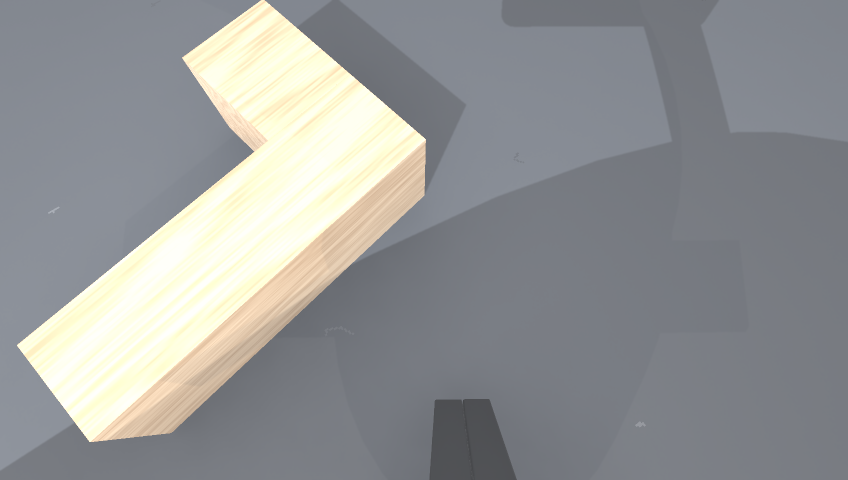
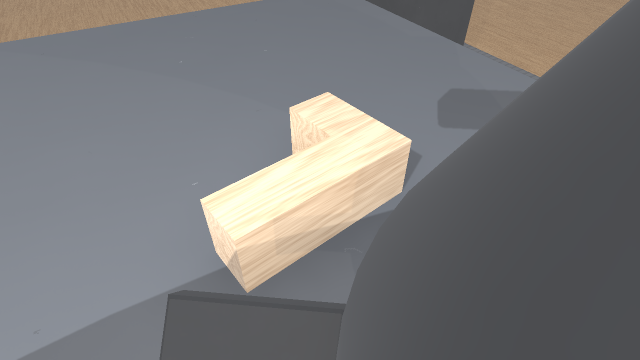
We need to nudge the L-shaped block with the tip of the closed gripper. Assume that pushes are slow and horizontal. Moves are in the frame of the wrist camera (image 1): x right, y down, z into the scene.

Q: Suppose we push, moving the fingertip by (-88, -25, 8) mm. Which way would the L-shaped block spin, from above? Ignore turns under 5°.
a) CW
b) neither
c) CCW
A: a

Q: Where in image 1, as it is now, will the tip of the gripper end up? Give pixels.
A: (111, 310)

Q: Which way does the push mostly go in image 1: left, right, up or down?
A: left

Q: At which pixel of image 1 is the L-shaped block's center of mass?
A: (266, 212)
